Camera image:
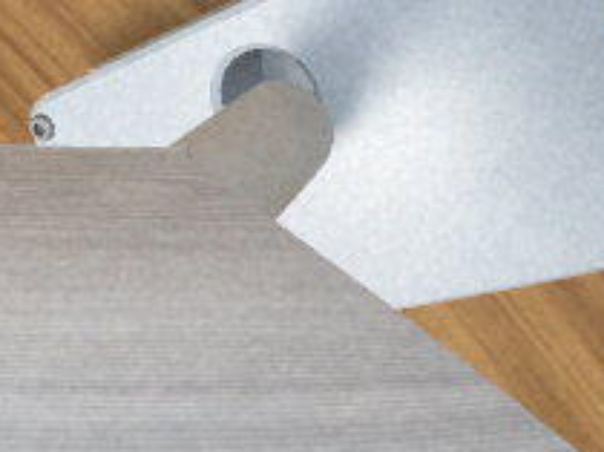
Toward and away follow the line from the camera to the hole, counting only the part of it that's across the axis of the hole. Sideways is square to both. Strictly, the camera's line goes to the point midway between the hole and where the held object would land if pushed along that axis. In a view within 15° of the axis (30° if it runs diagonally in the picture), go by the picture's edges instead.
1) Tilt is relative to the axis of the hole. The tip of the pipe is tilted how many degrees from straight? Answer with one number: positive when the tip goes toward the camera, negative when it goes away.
-6°

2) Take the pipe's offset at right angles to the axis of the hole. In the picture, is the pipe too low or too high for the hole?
It's too low in the picture.

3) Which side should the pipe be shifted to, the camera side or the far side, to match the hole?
The far side, 4 mm.
